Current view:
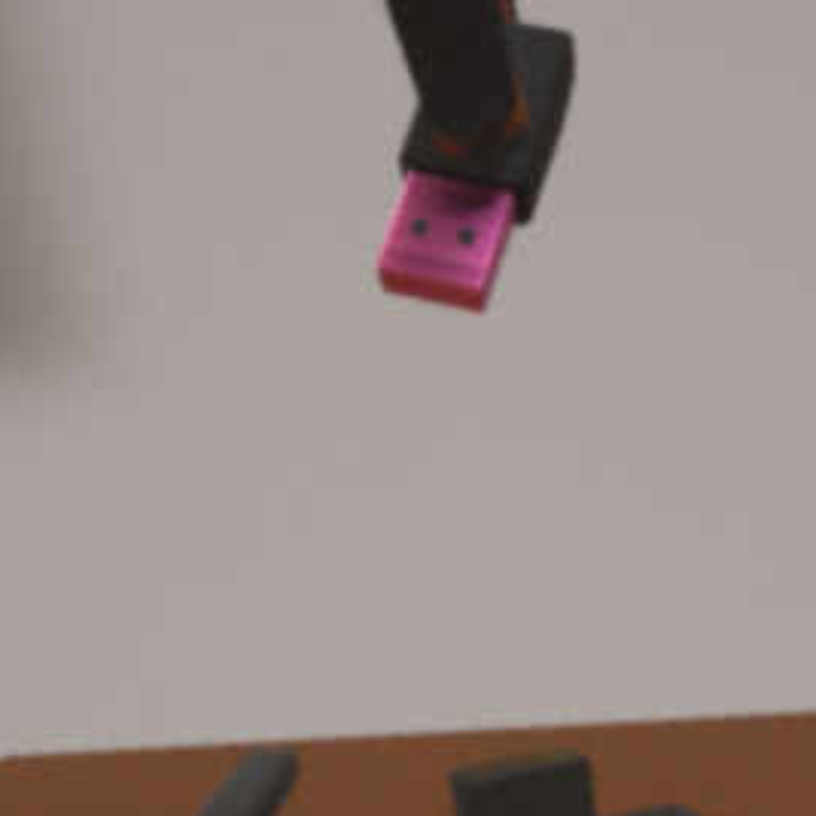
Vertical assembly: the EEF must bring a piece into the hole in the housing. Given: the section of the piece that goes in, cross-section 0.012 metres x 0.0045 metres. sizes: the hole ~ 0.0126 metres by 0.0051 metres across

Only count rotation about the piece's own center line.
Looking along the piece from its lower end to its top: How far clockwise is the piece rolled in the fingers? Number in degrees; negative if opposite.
-12
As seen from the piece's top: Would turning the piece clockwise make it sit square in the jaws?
No
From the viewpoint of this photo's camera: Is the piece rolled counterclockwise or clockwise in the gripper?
Counterclockwise
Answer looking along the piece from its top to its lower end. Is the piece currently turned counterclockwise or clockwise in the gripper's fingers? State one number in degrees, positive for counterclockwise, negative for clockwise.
-12
